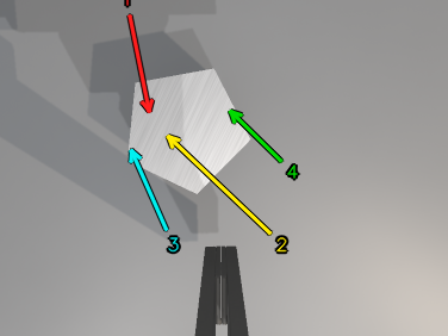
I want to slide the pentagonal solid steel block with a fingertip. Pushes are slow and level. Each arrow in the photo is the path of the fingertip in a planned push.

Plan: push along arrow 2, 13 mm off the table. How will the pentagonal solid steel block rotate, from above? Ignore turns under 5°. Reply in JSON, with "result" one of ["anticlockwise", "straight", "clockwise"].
{"result": "clockwise"}
